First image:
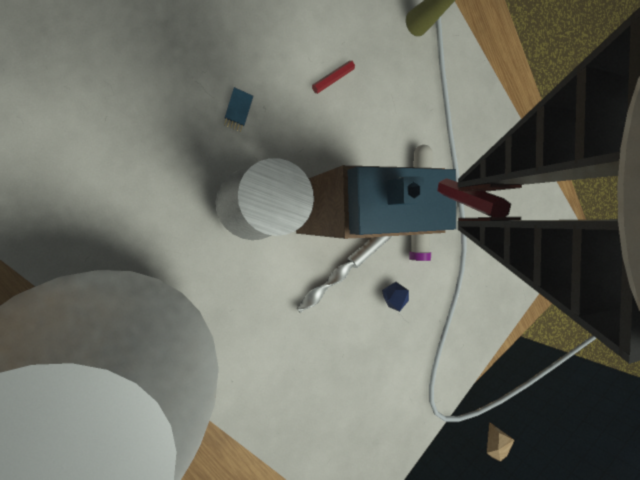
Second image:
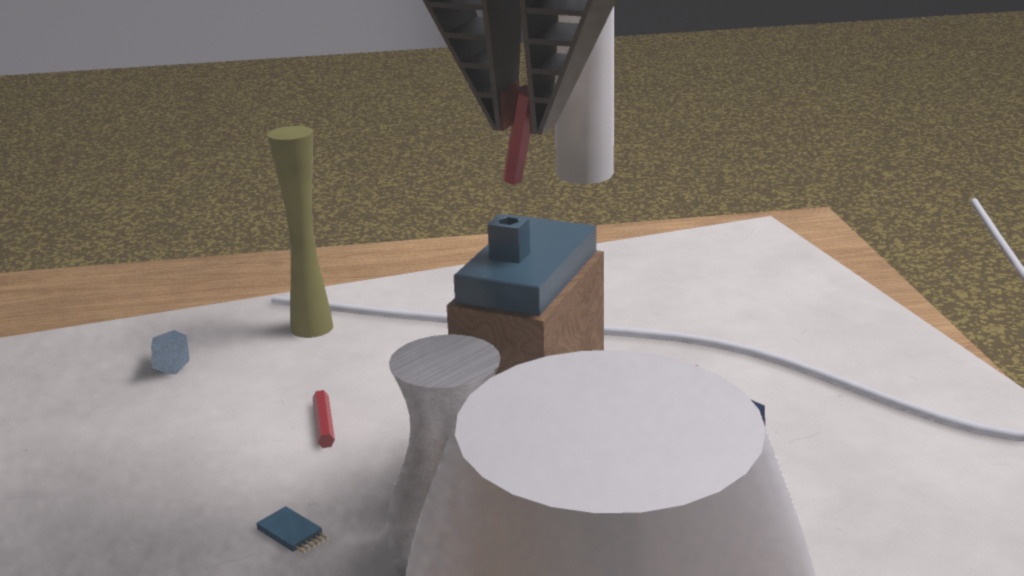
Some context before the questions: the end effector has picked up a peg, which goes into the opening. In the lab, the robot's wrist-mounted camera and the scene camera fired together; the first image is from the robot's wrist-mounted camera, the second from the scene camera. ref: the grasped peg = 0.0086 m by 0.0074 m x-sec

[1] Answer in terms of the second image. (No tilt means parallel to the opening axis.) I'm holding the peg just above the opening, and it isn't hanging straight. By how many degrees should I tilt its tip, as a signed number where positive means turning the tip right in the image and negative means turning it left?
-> 9°
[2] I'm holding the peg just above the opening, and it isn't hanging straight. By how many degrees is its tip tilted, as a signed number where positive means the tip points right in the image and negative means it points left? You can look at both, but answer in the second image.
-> -9°
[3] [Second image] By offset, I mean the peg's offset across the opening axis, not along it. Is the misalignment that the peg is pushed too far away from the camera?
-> Yes
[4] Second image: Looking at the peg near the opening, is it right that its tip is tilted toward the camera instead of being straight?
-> No
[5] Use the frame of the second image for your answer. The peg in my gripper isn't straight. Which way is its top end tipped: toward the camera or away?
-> Toward the camera.
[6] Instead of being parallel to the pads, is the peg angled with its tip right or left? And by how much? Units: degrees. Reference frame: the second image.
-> Left, 16 degrees
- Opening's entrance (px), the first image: [414, 190]
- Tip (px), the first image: [444, 186]
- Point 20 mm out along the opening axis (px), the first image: [440, 186]
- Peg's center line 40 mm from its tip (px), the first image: [493, 206]
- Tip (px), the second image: [512, 178]
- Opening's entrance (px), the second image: [508, 220]
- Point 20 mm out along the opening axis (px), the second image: [506, 175]
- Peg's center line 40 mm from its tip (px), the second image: [525, 100]
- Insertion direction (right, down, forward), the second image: [0.03, 0.91, 0.42]
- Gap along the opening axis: 16.8 mm
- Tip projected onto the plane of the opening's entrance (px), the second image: [513, 216]
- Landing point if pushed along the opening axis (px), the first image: [422, 190]
